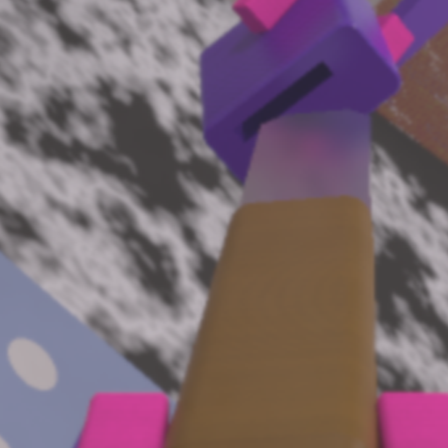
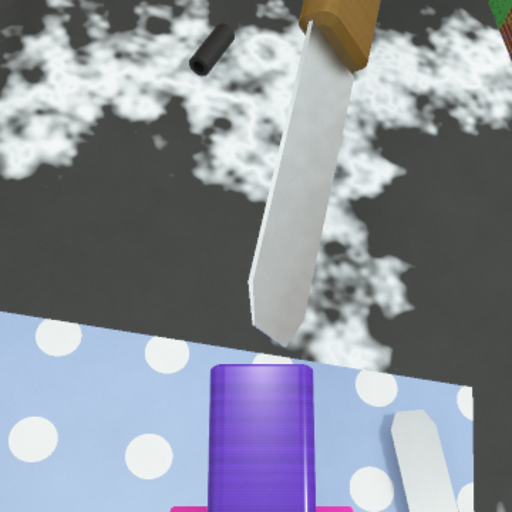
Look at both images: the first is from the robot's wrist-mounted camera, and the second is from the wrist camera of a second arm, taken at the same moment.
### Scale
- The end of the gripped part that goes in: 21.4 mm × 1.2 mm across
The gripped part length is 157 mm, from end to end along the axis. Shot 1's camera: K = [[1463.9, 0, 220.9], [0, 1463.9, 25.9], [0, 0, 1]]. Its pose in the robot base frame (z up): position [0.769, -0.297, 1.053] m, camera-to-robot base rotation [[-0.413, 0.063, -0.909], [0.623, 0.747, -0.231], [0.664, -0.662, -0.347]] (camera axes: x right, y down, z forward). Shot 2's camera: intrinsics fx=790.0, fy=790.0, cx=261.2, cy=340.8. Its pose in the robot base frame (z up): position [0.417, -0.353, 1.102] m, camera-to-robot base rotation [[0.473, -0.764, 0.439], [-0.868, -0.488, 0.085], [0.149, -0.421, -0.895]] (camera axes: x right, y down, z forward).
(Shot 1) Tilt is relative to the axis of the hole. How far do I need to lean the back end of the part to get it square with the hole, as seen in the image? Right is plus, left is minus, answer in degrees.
5°
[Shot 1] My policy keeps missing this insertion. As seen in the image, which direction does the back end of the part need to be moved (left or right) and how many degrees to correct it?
Right, 5 degrees
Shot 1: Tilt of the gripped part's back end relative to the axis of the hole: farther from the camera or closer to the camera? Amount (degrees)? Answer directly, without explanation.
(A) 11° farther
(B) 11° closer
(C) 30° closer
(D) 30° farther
B
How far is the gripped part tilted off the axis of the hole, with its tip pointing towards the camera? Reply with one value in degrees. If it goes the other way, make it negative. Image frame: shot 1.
-11
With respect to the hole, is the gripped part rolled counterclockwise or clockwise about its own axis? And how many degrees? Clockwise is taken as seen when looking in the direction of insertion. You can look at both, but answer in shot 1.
33° clockwise
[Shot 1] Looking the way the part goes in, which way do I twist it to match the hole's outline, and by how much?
Counterclockwise, 33°
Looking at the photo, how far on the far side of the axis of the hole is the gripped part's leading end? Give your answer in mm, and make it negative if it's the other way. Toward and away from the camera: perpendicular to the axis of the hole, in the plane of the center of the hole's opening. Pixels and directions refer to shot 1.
-1
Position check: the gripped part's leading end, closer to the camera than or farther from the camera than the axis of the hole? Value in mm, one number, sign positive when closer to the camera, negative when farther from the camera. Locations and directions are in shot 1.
+1
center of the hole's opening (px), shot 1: [282, 102]
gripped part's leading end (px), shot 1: [316, 113]
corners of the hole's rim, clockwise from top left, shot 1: [232, 130], [322, 60], [334, 74], [244, 143]
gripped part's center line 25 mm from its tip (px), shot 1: [312, 145]
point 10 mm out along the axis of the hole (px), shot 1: [286, 121]
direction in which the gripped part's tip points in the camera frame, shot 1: [0.10, -0.18, 0.98]
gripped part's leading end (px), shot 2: [269, 336]
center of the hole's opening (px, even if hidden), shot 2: [280, 391]
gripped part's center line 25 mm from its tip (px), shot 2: [292, 232]
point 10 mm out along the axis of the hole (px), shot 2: [280, 347]
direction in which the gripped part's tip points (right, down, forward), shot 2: [-0.21, 0.93, -0.30]
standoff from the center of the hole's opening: 11 mm
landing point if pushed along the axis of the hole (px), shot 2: [269, 385]
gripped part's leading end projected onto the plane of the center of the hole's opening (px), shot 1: [311, 93]
